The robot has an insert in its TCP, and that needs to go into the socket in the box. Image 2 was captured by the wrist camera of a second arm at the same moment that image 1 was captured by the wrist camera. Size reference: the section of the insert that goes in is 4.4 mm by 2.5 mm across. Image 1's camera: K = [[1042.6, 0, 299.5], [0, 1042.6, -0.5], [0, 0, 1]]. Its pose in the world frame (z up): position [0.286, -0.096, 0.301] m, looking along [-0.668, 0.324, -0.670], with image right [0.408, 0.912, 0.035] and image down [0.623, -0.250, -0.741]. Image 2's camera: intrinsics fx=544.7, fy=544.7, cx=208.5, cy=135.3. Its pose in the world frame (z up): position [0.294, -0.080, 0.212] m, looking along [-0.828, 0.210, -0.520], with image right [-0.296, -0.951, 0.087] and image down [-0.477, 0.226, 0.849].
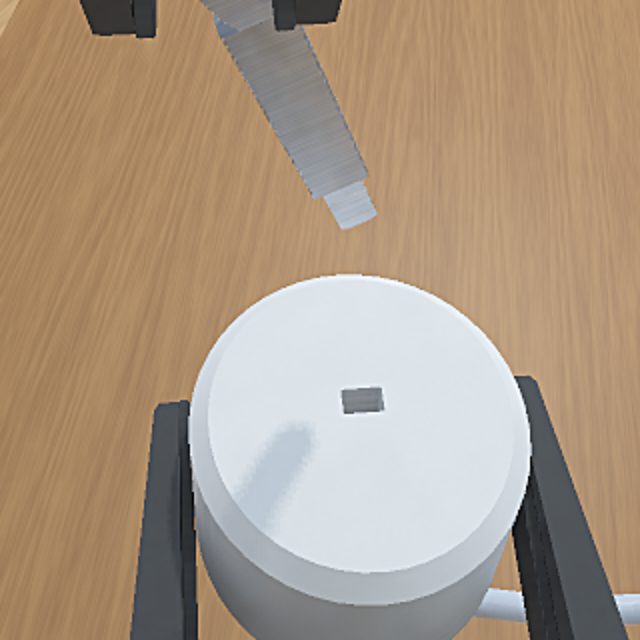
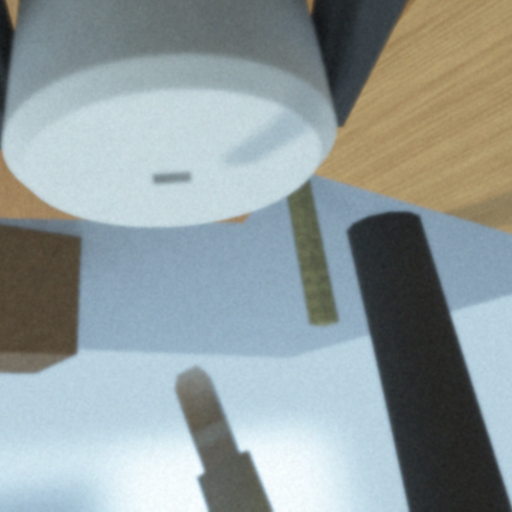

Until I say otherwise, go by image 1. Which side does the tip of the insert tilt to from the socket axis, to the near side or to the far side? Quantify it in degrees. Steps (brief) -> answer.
Tip at [358, 217]
30 mm back along its center line: [294, 93]
If it were straight, that would be at [378, 25]
The difference has a component of 62.1 px to the near side
At about 7.34 px/mm, that's 62.1 / 7.34 = 8.5 mm
Its tail end leans asin(8.5 / 30) = 16° that way, so its tip points to the far side
=> Far side, 16°

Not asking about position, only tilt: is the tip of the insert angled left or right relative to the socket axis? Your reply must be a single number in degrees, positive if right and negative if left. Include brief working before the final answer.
Tip at [358, 217]
30 mm back along its center line: [294, 93]
If it were straight, that would be at [378, 25]
The difference has a component of 72.9 px left
At about 10.55 px/mm, that's 72.9 / 10.55 = 6.9 mm
Its tail end leans asin(6.9 / 30) = 13° that way, so its tip points right
=> +13

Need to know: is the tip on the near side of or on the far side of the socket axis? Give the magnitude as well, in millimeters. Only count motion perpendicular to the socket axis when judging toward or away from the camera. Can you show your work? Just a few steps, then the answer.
Image 1: tip at [358, 217], socket at [362, 400]
Image 2: tip at [188, 371], socket at [172, 178]
Let g be the gap along the axis, d the offset away from image 1's camera, and s the offset to the right in image 1
s ≈ -3.1 mm
In image 1 it looks 19.4 mm out along the axis: 0.48 g + 0.88 d + 0.02 s = 19.4
In image 2 it looks 24.2 mm out along the axis: 0.9 g + 0.42 d - 0.1 s = 24.2
Solving: g = 21.8 mm, d = 10.2 mm
=> Far side, 10.2 mm

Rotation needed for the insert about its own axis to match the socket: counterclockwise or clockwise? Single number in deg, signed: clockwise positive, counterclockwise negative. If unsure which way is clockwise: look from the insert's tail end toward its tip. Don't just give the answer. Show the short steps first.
Across its tip, its midline runs from [347, 222] to [369, 212]
Matched to the socket, that would run from [346, 220] to [369, 215]
So it's rolled about 12° counterclockwise
=> +12
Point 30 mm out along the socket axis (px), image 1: [382, 252]
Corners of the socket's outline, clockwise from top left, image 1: [340, 389], [381, 386], [385, 411], [343, 414]
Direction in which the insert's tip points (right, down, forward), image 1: [0.24, 0.55, 0.80]
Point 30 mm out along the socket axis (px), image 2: [188, 447]
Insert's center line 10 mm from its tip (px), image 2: [219, 454]
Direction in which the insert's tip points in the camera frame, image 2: [-0.38, -0.67, 0.63]
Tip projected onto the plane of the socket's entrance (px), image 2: [178, 210]
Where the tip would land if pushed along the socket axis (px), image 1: [347, 321]
